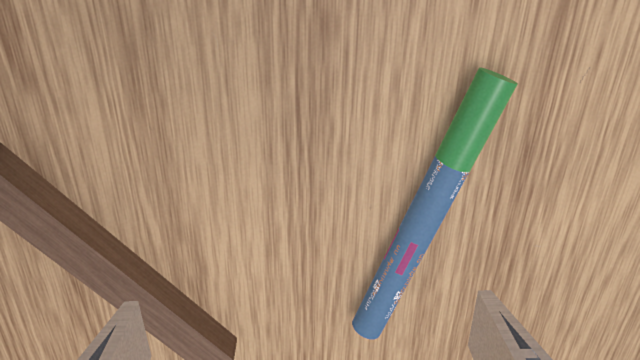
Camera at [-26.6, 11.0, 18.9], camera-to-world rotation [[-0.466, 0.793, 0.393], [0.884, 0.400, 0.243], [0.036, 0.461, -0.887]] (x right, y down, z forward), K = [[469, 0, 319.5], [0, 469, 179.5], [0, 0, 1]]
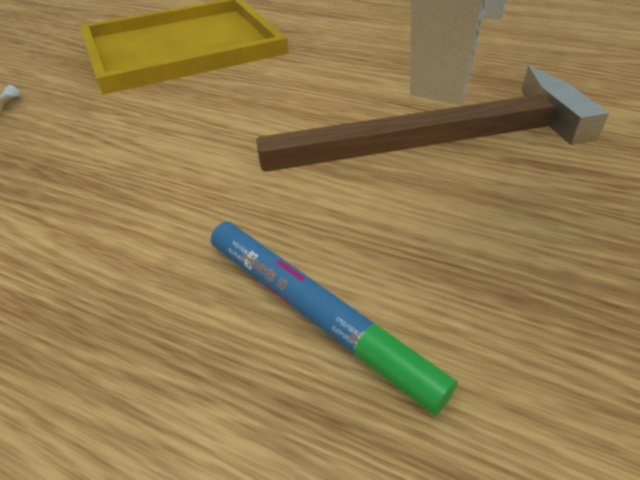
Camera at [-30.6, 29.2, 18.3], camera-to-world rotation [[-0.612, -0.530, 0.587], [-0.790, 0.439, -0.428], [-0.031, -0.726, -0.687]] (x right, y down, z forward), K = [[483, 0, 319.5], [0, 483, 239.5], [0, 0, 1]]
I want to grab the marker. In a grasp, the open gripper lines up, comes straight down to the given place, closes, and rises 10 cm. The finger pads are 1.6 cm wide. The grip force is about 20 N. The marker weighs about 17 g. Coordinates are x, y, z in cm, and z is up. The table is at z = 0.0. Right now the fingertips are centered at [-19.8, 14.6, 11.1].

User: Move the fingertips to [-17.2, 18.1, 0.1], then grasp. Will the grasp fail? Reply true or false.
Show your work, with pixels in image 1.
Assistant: Open fingertips: [269, 217] and [424, 213]
Their height above the table: 0.1 cm
Way in: a finger hits the marker at [433, 216].
Answer: true
